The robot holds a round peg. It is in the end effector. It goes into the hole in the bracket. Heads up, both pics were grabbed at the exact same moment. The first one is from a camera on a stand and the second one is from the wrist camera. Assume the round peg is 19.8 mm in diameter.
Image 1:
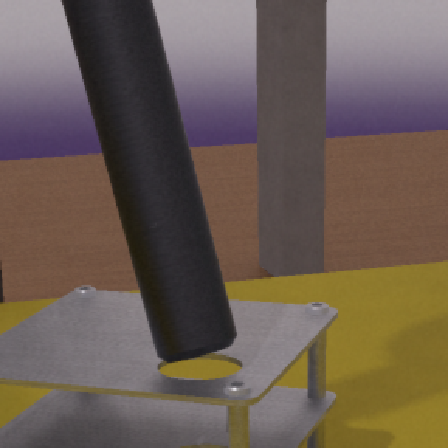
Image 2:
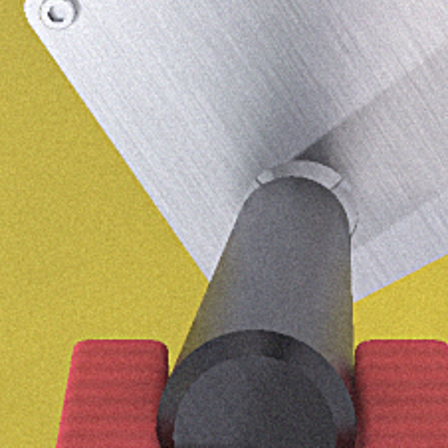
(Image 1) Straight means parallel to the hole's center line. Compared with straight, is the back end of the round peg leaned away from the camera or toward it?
Away from the camera
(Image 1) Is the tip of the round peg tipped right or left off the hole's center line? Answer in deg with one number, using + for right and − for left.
13
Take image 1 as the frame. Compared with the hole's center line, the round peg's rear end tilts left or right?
Left
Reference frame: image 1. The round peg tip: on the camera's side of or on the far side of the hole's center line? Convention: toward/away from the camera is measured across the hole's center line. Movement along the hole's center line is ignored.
Camera's side
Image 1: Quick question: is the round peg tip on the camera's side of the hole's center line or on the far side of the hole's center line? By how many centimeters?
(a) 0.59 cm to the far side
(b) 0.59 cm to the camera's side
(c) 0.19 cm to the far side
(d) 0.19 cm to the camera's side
d
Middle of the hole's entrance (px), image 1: (199, 366)
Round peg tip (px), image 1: (199, 353)
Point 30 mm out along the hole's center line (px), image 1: (196, 240)
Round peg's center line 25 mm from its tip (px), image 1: (172, 249)
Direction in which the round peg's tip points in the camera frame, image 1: [0.25, 0.94, 0.22]
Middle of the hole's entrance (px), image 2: (299, 213)
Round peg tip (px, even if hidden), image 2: (293, 231)
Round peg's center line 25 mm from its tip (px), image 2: (287, 262)
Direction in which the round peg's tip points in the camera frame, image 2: [0.06, 0.04, 1.00]
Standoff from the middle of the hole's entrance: 0.37 cm
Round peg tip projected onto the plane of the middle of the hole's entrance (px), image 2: (293, 221)
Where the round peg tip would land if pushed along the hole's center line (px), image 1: (199, 368)
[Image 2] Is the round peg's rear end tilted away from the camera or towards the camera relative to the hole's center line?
Towards
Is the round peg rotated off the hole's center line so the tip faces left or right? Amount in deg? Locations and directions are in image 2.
2° right
